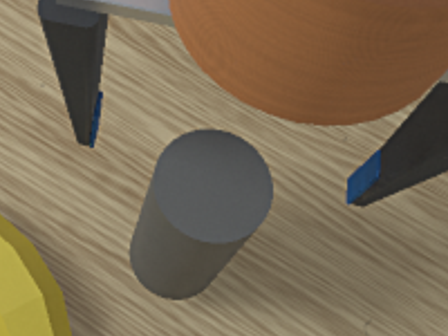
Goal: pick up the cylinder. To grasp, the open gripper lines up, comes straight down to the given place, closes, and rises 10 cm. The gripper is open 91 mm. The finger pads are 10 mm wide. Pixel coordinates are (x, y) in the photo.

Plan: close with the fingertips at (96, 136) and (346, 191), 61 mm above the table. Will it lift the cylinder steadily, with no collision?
No.
